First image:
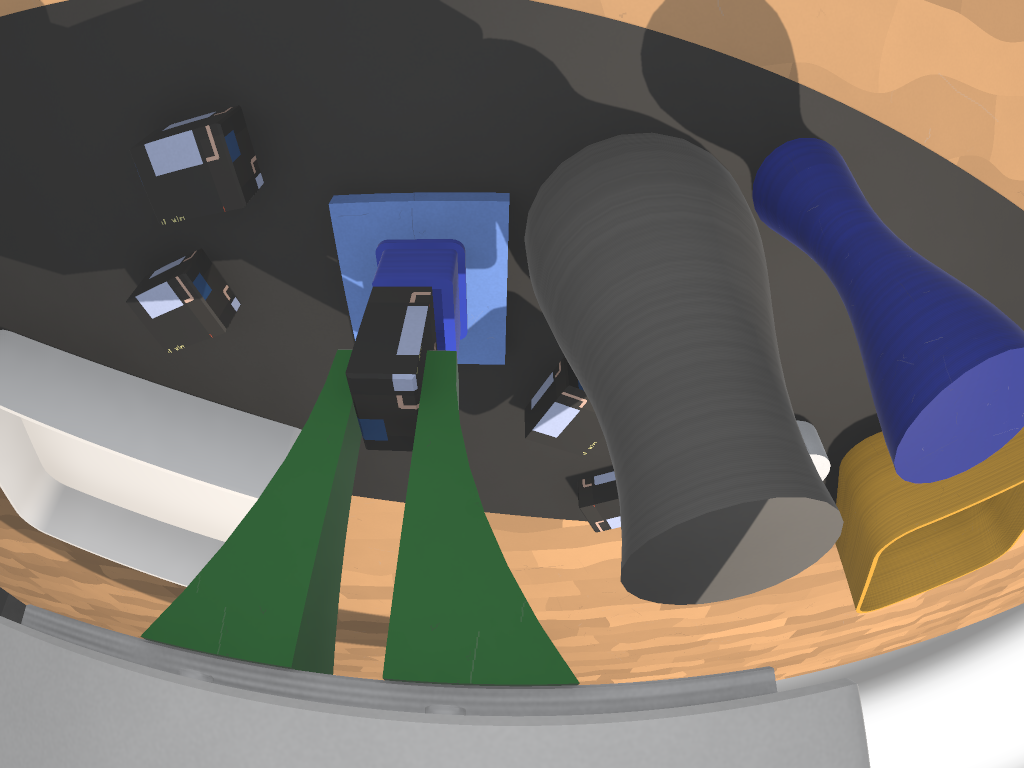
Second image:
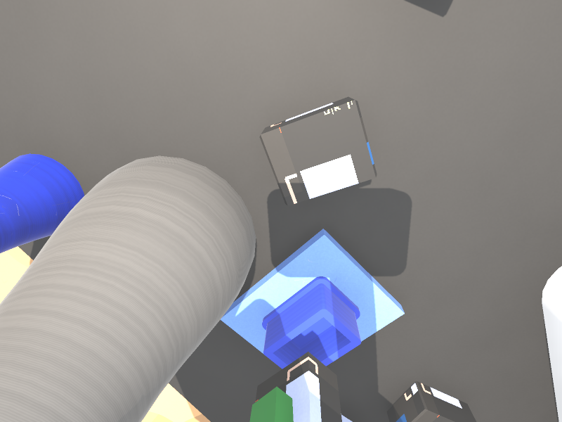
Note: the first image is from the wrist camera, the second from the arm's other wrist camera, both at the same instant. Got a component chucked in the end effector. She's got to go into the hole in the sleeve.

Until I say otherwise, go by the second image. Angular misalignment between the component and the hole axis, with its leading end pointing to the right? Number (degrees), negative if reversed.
0
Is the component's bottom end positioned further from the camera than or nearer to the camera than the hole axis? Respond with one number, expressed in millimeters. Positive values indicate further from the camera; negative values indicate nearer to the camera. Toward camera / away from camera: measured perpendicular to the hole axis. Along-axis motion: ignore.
5.5
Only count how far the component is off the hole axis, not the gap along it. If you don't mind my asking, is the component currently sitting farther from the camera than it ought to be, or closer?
farther
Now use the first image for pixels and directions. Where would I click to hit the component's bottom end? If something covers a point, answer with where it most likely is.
[407, 324]
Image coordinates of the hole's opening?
[416, 326]
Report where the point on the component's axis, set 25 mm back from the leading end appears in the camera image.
[391, 400]
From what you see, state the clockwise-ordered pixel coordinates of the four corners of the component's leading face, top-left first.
[376, 287], [429, 287], [435, 359], [388, 358]
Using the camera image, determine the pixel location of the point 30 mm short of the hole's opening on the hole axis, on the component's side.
[400, 412]
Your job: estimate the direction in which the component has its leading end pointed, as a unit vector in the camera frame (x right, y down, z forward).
[0.00, -0.71, 0.70]
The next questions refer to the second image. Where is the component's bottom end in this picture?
[296, 378]
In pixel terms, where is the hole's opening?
[311, 347]
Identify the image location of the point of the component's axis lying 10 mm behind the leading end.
[295, 406]
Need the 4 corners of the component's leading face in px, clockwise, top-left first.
[260, 384], [308, 352], [333, 373], [285, 403]
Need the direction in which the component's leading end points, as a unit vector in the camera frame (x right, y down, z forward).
[0.06, -0.39, 0.92]
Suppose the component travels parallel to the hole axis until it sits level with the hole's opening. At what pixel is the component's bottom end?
[296, 358]
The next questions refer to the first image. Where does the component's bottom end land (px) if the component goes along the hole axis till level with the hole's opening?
[412, 303]
